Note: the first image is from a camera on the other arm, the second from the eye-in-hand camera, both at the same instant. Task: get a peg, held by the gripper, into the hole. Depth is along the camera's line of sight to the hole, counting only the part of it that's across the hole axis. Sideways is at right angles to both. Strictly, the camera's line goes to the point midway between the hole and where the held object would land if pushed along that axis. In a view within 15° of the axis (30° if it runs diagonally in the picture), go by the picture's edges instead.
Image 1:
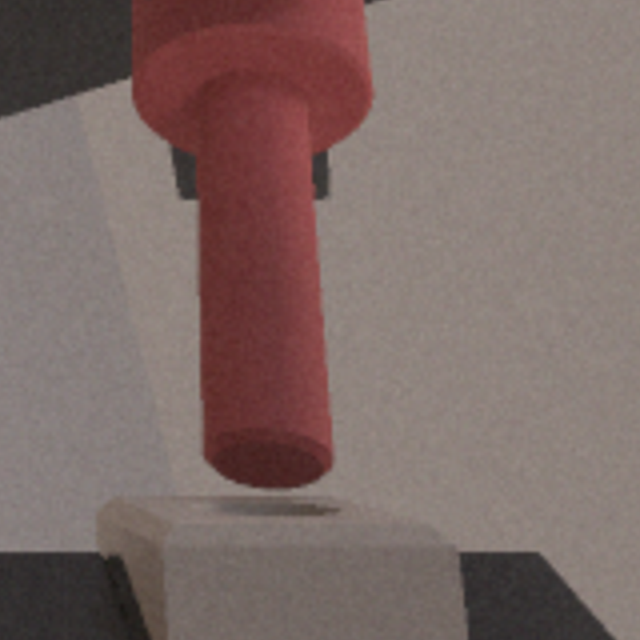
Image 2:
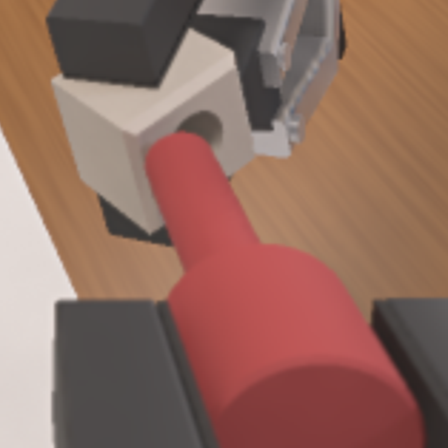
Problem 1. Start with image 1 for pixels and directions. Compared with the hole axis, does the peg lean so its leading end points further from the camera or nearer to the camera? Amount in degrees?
29° nearer

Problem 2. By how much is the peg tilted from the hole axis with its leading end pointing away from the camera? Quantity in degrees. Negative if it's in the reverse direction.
-29

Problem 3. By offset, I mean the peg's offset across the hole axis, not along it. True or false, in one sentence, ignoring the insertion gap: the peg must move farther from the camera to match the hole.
False, it must not move farther from the camera.

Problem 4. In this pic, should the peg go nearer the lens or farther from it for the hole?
Nearer

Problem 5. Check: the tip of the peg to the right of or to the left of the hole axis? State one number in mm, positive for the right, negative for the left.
0.4

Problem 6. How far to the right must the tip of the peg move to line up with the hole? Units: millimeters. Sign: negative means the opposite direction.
-0.4

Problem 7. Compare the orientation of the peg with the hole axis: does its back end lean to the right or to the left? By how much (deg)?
2° right

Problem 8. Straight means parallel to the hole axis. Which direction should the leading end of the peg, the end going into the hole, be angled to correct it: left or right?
right
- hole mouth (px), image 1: [265, 508]
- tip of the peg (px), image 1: [267, 466]
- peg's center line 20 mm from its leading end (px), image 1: [256, 220]
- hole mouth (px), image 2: [195, 144]
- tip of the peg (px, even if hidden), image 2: [178, 161]
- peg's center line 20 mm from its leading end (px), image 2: [222, 256]
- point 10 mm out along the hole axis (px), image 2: [252, 182]
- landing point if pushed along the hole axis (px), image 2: [166, 153]
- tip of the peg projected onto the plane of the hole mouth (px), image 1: [270, 501]
